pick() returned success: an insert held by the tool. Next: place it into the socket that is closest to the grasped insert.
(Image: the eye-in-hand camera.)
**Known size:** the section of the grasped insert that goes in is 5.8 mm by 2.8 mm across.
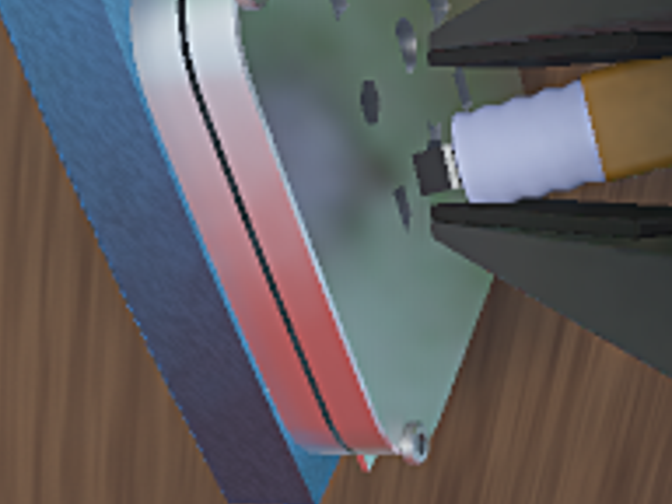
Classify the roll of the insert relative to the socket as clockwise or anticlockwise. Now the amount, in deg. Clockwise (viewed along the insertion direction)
Hard to tell from this view: somewhere between 51 degrees clockwise and 13 degrees clockwise. A closer look or another angle would help.
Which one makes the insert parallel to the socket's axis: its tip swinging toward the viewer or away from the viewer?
Toward
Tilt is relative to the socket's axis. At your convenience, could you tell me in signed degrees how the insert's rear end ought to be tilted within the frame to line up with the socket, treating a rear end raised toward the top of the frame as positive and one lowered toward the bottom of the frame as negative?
-9°
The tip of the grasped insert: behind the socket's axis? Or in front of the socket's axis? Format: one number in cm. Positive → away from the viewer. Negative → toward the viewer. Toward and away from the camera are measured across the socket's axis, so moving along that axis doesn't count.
0.10
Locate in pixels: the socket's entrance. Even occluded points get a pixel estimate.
(403, 205)
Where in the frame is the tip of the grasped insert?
(420, 175)
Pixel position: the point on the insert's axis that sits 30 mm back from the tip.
(630, 120)
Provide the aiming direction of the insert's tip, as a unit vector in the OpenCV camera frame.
[-0.90, 0.25, 0.36]
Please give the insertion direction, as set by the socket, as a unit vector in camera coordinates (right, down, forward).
[-0.94, 0.10, 0.31]
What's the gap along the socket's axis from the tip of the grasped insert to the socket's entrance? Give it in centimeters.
0.24 cm
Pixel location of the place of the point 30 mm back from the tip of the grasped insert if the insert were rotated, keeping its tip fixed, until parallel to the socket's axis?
(640, 157)
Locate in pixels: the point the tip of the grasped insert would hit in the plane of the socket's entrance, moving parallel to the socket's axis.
(404, 176)
